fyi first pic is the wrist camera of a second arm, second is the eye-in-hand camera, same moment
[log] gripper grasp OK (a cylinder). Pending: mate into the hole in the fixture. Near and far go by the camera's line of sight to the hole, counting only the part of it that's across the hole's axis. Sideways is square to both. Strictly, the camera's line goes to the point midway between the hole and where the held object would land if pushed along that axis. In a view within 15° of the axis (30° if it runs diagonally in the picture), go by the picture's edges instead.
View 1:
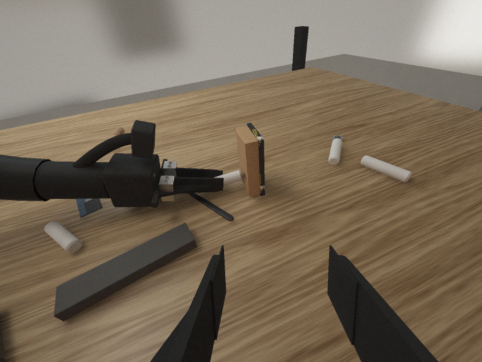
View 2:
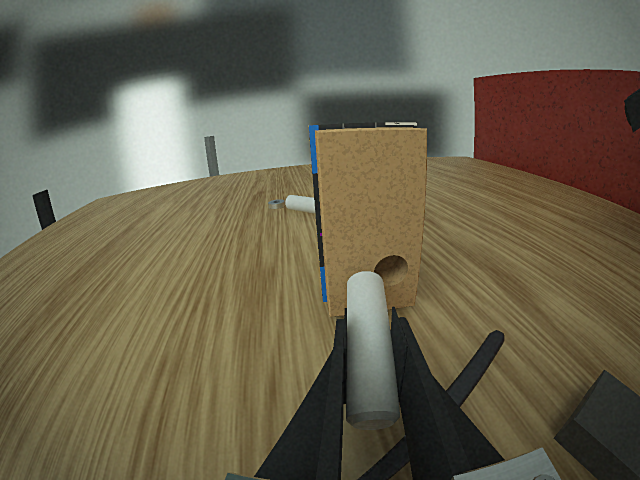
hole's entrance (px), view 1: [245, 178]
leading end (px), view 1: [241, 175]
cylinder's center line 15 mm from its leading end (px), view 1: [231, 177]
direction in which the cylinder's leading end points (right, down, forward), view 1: [0.96, -0.28, -0.06]
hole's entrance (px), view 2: [391, 271]
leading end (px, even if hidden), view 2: [364, 281]
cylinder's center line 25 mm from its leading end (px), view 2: [368, 326]
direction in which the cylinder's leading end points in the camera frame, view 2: [0.05, -0.53, 0.85]
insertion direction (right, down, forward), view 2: [-0.08, -0.37, 0.93]
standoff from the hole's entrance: 1.5 mm
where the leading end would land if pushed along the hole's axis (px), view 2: [364, 280]
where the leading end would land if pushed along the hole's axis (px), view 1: [242, 174]
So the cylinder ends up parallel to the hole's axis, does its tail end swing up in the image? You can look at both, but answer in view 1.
yes
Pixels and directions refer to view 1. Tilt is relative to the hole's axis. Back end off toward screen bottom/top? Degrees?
Toward screen bottom, 2°
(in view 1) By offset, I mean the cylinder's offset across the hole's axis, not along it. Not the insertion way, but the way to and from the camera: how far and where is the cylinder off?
11.6 mm too far from the camera
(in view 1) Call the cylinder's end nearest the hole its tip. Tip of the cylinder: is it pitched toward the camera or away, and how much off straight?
Toward, 13°
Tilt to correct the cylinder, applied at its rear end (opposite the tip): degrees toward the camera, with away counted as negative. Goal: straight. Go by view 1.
13°
